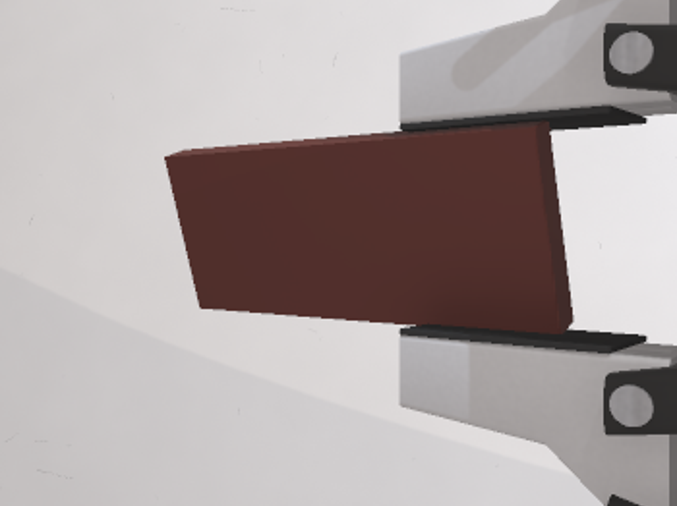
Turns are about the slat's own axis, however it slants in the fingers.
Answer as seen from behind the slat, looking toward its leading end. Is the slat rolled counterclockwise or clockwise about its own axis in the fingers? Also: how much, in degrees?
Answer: counterclockwise, 18.2°

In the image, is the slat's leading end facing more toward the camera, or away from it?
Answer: away

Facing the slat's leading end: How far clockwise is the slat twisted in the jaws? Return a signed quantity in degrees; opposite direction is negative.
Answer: 18.2
